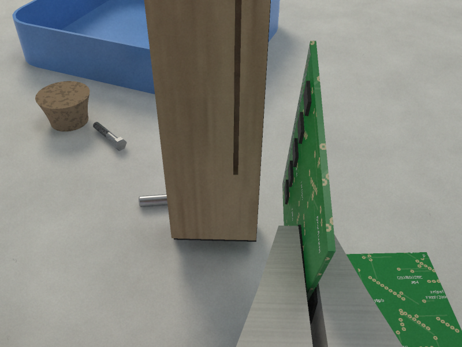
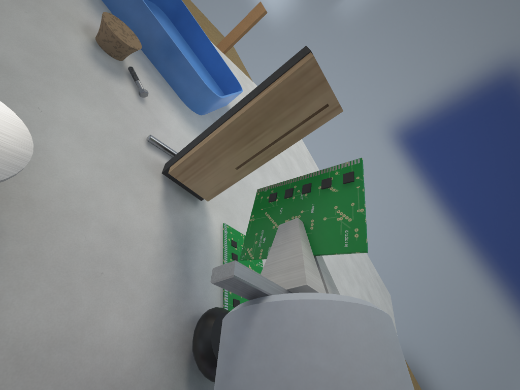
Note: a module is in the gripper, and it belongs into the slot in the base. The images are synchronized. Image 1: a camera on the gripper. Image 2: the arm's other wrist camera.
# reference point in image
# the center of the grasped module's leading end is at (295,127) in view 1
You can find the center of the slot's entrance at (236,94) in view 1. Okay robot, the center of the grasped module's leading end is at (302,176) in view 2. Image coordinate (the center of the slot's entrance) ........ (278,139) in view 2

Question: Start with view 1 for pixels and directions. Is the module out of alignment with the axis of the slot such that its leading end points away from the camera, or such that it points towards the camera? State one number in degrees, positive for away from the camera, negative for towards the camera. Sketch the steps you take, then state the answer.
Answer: If it were straight, the module would be seen about 36° from end-on
It's seen about 55° from end-on
Its tail end leans 55 - 36 = 19° away from the camera, so its leading end points towards the camera
So: -19
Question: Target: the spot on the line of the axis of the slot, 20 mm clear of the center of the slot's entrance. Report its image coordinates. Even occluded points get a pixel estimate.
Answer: (235,123)
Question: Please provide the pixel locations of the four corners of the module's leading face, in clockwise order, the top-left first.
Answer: (309,45), (315,45), (286,181), (282,181)
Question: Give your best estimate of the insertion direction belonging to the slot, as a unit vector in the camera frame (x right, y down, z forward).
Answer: [0.03, -0.65, 0.76]
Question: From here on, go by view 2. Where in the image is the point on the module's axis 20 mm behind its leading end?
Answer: (299,199)
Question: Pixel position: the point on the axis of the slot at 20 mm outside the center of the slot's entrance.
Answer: (281,155)
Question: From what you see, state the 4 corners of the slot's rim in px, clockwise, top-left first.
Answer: (236,167), (326,104), (327,107), (238,169)
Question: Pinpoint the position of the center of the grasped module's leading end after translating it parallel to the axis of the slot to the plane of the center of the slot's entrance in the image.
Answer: (295,155)
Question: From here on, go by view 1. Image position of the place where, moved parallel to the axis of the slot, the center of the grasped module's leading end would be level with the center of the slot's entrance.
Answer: (290,89)
